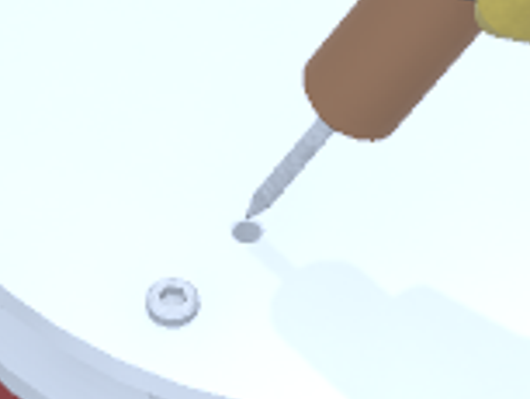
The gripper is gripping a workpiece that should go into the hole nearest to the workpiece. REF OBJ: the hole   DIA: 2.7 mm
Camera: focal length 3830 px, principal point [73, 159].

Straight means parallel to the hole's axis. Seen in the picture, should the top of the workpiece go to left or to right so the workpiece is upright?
left
